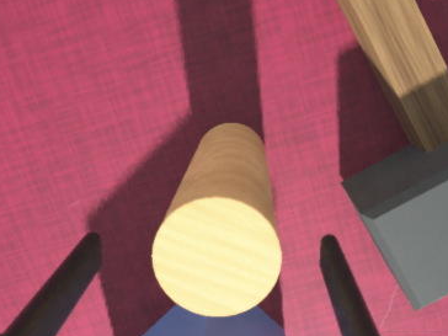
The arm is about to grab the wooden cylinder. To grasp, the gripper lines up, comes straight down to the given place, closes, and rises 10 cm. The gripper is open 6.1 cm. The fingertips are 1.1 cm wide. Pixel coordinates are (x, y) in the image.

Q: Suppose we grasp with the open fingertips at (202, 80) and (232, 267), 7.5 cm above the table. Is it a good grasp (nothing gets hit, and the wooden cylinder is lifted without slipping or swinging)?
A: Yes.
